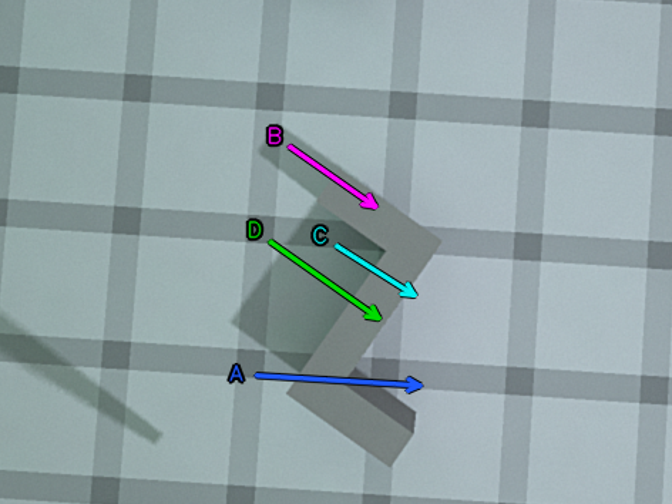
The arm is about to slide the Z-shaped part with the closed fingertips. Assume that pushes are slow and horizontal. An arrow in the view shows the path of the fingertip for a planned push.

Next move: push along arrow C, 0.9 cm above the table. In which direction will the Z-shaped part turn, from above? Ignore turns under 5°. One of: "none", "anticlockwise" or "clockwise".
clockwise
